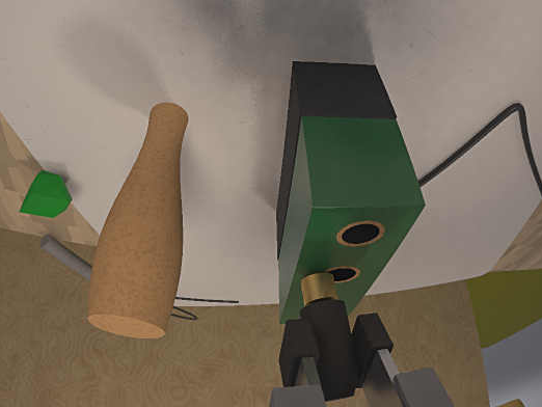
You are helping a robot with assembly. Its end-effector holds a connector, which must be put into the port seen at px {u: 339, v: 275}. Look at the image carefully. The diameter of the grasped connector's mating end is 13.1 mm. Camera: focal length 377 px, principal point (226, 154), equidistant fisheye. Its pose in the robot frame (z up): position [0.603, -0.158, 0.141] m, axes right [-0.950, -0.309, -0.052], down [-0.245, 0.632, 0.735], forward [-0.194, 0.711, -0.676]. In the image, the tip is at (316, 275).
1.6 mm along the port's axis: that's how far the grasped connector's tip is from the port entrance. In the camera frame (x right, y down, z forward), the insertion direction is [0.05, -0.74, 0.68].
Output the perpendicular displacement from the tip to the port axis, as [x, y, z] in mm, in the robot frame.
[-11.6, 0.1, 0.0]
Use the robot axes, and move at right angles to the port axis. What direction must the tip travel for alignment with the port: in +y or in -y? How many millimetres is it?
0.1 mm +y
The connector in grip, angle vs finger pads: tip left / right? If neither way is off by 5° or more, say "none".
none
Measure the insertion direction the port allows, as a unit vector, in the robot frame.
[0.00, 0.00, -1.00]
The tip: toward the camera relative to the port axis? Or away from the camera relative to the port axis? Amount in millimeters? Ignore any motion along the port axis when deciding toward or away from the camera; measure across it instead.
6.4 mm toward
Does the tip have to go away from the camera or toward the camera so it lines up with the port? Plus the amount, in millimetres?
6.4 mm away
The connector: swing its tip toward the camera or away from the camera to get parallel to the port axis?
away
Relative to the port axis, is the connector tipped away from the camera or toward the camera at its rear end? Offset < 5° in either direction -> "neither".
neither
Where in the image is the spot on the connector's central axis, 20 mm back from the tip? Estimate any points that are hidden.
(325, 322)
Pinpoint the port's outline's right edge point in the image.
(355, 272)
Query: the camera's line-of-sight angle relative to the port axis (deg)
67
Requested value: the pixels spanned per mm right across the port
2.4
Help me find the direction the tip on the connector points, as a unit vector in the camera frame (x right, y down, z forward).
[-0.06, -0.74, 0.67]
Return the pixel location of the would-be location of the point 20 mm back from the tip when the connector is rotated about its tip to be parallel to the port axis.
(319, 323)
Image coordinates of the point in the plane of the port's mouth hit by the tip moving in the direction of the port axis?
(315, 271)
